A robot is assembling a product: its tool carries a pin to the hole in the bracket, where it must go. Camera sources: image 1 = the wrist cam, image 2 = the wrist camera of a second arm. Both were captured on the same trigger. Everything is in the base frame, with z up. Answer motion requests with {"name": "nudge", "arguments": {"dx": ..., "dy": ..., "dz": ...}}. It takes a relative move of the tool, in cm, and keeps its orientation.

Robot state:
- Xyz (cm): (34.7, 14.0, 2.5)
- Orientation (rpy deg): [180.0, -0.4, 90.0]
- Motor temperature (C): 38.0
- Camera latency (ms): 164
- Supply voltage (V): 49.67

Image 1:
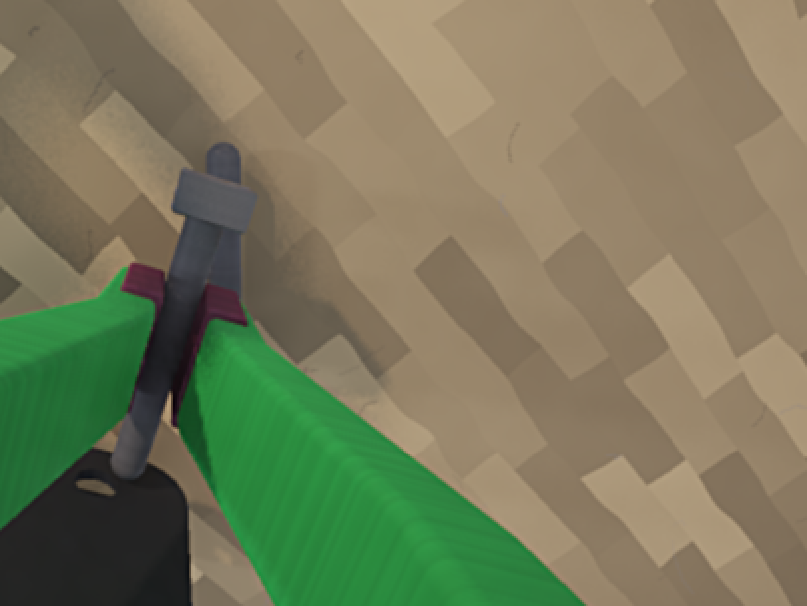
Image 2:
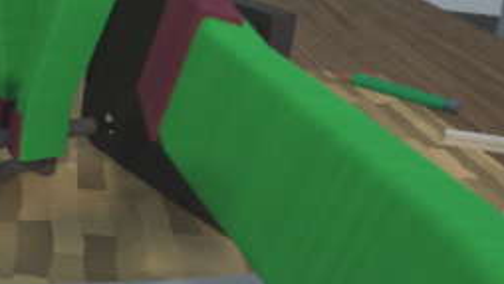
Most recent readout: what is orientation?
[180.0, -0.4, 90.0]
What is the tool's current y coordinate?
14.0 cm
